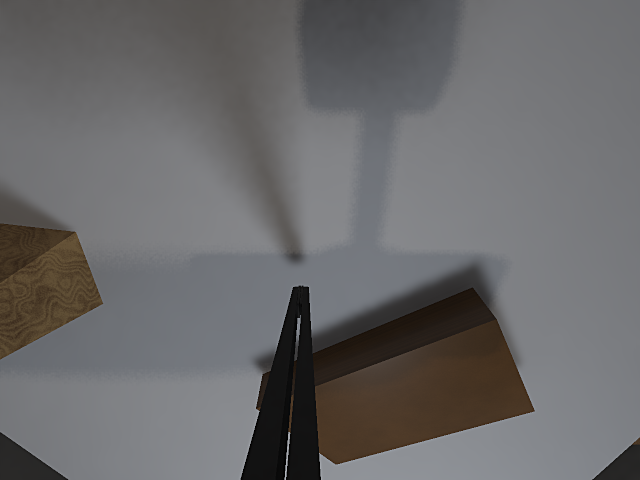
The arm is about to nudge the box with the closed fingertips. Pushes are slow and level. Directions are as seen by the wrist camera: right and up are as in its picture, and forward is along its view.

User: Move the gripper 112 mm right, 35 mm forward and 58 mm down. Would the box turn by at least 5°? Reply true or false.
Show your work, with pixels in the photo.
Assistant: The push goes from (301, 292) to (465, 366).
In the photo, it goes mostly right.
The center of mass is at (392, 391). Projected to the push's height, it's at (393, 395).
The push's line passes above the center of mass.
Pushing right, above the center of mass, turns it clockwise.
Answer: true

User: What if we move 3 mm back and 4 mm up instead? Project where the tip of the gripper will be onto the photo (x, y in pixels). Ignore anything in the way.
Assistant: (301, 286)

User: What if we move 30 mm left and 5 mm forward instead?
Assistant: (249, 290)

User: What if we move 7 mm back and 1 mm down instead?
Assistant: (300, 297)
